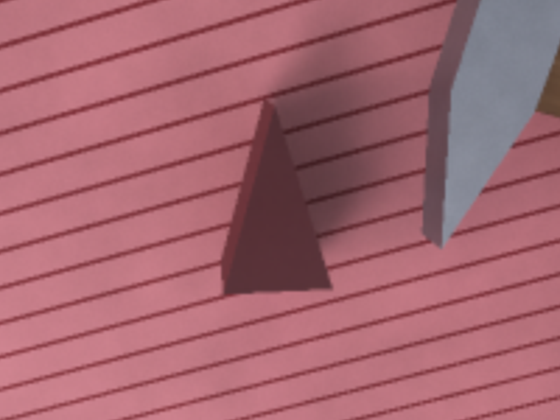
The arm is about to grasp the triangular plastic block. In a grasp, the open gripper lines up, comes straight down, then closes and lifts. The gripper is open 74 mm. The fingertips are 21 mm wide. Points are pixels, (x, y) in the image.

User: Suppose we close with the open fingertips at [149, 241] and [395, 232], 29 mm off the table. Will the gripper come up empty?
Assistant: No
